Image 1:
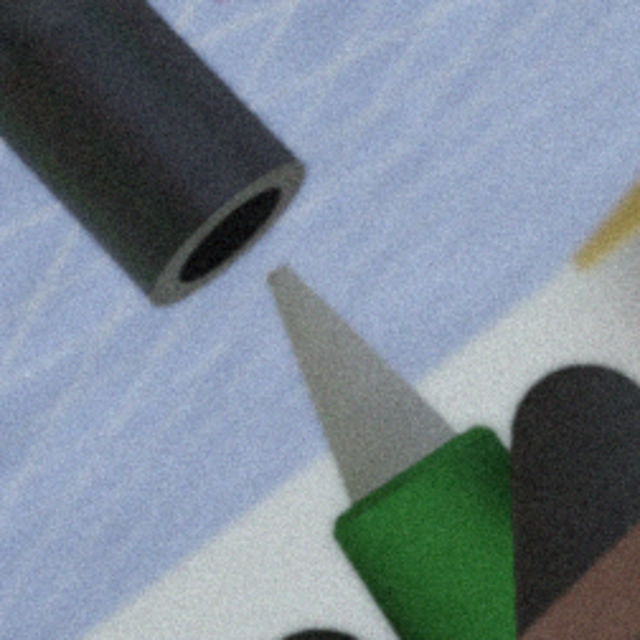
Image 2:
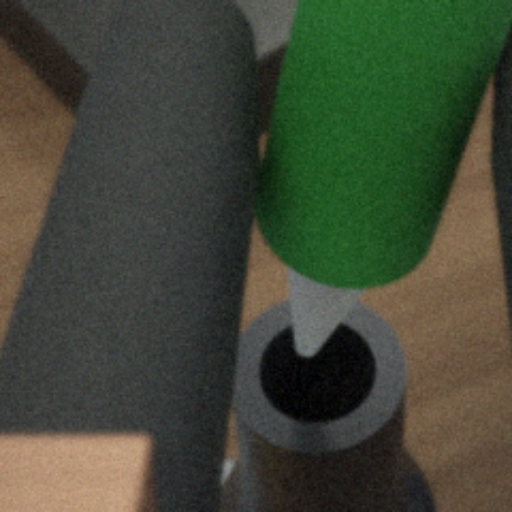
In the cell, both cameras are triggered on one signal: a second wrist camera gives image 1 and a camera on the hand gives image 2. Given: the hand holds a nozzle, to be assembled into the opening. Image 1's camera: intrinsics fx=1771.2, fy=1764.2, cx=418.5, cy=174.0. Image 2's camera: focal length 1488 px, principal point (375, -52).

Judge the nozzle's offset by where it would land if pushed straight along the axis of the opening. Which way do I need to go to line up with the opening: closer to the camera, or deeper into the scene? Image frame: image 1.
Deeper into the scene.
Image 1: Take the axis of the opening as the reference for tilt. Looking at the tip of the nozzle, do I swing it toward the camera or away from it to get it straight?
Away
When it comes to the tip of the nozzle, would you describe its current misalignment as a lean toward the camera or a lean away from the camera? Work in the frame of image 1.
Toward
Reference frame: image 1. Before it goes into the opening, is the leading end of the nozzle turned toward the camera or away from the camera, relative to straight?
toward
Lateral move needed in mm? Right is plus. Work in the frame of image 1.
-0.7 mm
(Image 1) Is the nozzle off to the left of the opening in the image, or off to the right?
It's off to the right.
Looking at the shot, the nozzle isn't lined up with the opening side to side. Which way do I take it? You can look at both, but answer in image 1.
Left
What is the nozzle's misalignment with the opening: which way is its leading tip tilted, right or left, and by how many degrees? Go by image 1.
Right, 10 degrees
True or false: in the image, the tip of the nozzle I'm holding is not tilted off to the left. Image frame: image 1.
True
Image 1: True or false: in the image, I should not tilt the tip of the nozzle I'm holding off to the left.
False
